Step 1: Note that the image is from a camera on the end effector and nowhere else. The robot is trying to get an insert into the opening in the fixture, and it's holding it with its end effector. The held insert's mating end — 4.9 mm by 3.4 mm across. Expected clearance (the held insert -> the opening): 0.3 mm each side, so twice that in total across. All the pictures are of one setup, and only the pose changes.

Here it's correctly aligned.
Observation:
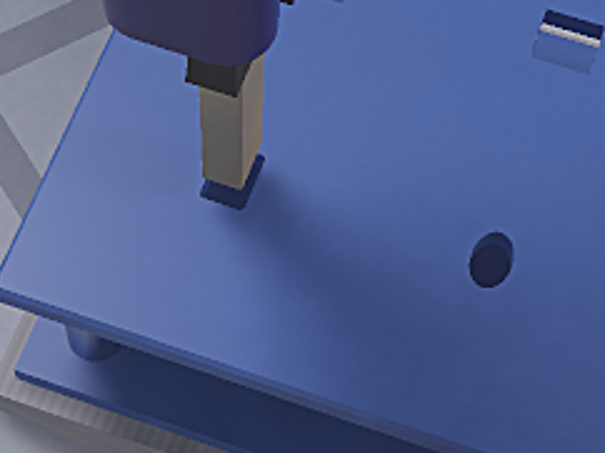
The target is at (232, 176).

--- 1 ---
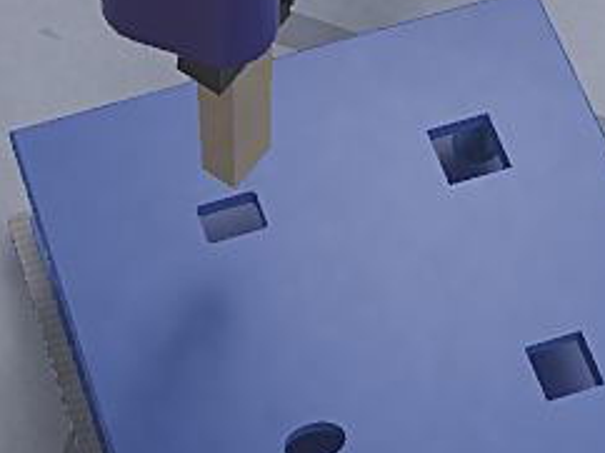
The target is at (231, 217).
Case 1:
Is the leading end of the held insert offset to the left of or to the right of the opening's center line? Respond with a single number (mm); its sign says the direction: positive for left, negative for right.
-0.4
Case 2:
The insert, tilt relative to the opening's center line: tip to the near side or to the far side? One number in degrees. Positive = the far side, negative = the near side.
0
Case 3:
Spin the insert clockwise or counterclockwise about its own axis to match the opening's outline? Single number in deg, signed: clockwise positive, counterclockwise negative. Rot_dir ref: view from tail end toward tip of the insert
35
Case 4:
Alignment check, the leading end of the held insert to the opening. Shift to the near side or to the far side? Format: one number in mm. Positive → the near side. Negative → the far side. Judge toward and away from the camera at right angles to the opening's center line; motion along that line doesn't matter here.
-1.1
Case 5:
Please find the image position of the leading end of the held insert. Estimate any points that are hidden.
(236, 158)

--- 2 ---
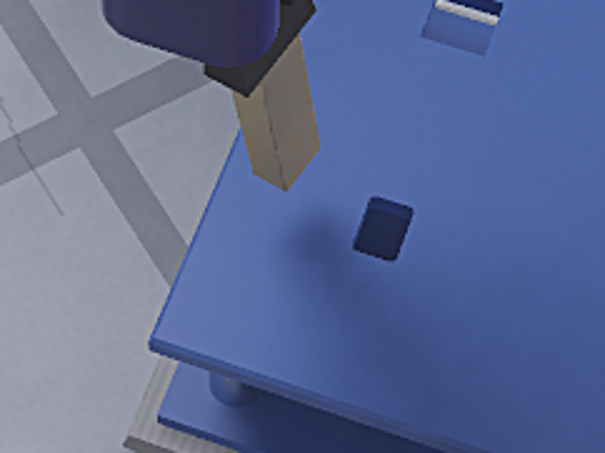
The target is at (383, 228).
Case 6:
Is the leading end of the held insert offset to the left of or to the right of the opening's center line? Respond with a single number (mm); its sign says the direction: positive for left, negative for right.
8.3
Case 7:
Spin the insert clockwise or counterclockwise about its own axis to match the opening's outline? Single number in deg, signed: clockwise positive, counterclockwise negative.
-16
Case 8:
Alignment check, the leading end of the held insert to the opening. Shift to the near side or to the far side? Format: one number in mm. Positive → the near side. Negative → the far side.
1.5
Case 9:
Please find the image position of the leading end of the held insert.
(287, 161)

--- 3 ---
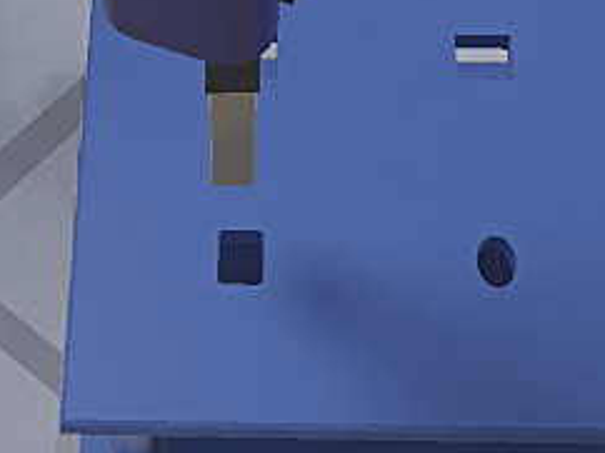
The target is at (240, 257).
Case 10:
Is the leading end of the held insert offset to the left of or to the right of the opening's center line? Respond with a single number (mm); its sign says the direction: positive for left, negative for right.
0.7
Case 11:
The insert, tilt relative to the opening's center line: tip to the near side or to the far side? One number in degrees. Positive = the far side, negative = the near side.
4
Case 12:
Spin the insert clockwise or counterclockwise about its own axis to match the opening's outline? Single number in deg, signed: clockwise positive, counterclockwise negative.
2
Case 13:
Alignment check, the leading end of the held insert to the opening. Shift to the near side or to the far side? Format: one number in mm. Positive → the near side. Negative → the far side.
1.6
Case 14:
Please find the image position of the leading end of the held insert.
(232, 159)
